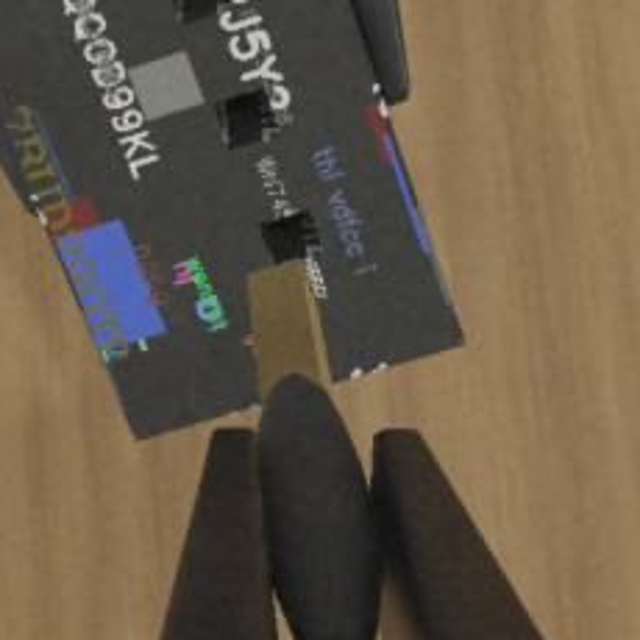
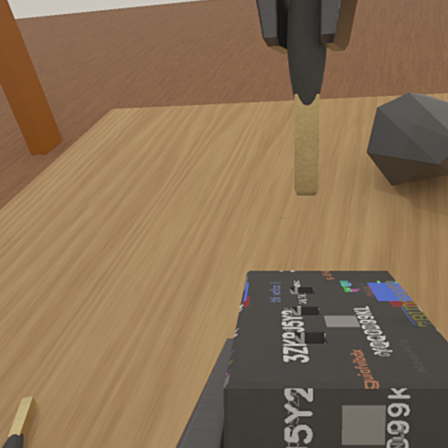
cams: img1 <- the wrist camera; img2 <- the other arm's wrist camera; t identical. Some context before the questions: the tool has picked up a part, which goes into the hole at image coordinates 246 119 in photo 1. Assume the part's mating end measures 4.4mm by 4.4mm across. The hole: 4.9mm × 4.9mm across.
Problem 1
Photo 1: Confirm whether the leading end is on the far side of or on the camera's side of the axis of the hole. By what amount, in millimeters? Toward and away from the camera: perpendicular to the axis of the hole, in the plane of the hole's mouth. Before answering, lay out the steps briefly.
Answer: Photo 1: leading end at [280, 283], hole at [246, 119]
Photo 2: leading end at [305, 194], hole at [305, 310]
Let g be the gap along the axis, d the offset away from photo 1's camera, and s the offset to the right in photo 1
s ≈ 0.9 mm
In photo 1 it looks 13.4 mm out along the axis: 0.41 g + 0.91 d - 0.01 s = 13.4
In photo 2 it looks 21.4 mm out along the axis: 0.95 g + 0.31 d + 0.04 s = 21.4
Solving: g = 20.7 mm, d = 5.4 mm
Final answer: Far side, 5.4 mm

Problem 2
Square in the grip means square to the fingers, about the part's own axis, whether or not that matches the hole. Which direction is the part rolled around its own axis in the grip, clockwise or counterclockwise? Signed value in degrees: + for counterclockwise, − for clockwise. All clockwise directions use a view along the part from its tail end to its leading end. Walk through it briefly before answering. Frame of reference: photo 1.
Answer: Across its leading end, its midline runs from [260, 289] to [301, 277]
Square in the fingers, that would run from [259, 283] to [302, 283]
So it's rolled about 20° counterclockwise
Final answer: 20

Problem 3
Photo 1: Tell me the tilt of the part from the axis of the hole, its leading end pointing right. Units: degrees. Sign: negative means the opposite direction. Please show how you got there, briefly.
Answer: Leading end at [280, 283]
30 mm back along its center line: [316, 523]
If it were straight, that would be at [317, 524]
The difference has a component of 0.4 px left
At about 15.92 px/mm, that's 0.4 / 15.92 = 0.0 mm
Its tail end leans asin(0.0 / 30) = 0° that way
Final answer: 0

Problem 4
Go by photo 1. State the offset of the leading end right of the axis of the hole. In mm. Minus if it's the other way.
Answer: 0.9

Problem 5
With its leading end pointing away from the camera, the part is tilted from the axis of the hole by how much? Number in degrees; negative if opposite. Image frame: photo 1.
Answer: 0

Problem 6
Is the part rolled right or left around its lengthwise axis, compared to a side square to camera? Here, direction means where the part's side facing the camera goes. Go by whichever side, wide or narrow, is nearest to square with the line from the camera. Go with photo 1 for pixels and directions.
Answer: Left
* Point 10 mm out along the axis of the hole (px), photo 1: [253, 167]
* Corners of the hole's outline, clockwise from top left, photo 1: [212, 104], [263, 87], [280, 134], [230, 150]
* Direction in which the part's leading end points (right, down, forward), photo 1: [0.04, -0.33, 0.94]
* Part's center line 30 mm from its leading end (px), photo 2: [306, 29]
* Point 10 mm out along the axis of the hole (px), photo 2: [306, 256]
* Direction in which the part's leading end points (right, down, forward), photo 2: [0.00, 0.99, 0.12]
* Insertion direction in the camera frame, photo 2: [0.00, 0.99, 0.12]
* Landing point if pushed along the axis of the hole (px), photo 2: [304, 301]
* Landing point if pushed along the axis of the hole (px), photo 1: [263, 169]
